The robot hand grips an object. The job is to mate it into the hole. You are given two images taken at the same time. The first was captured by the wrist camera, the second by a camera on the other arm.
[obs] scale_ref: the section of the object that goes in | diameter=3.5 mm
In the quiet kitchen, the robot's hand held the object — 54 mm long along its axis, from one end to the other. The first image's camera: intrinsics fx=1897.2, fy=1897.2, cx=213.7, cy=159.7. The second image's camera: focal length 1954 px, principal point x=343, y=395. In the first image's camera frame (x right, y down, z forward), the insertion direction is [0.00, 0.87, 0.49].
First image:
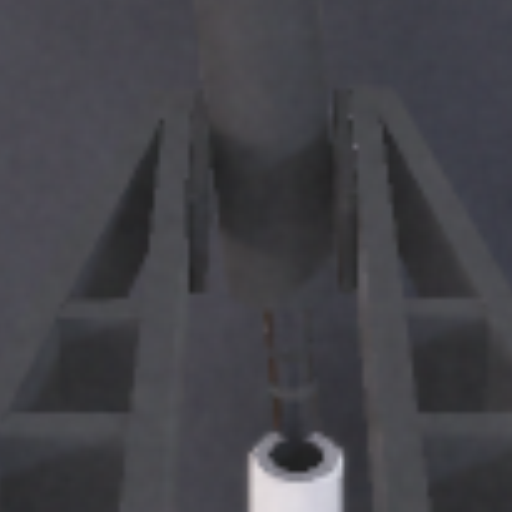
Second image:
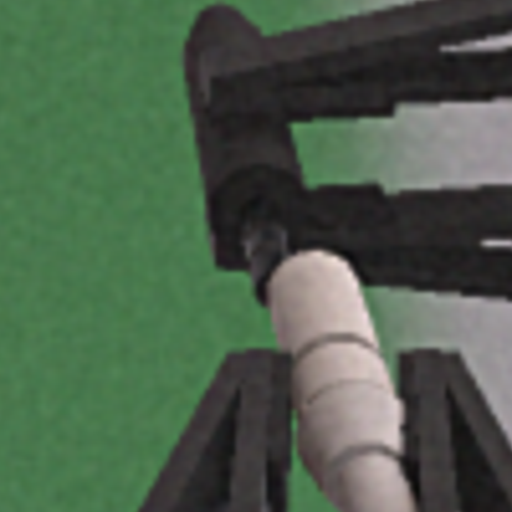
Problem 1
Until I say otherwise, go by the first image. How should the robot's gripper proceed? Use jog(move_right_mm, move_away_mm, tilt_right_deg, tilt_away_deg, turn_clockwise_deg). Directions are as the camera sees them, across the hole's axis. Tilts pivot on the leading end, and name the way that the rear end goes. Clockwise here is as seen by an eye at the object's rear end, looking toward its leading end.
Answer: jog(0.0, -2.7, 6, 0, 0)
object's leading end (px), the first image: x=297, y=430
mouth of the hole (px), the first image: x=296, y=455
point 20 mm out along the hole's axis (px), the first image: x=302, y=231
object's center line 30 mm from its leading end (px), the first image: x=265, y=86
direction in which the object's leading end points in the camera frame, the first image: [0.10, 0.87, 0.48]
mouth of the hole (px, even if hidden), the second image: x=312, y=291
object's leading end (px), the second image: x=277, y=293
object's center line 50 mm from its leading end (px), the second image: x=223, y=46
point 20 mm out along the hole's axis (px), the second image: x=285, y=198
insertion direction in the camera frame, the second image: [0.13, 0.45, -0.89]
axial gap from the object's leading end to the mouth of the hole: 0.3 mm
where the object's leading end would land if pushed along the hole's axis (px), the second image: x=277, y=294
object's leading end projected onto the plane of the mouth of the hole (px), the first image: x=297, y=433
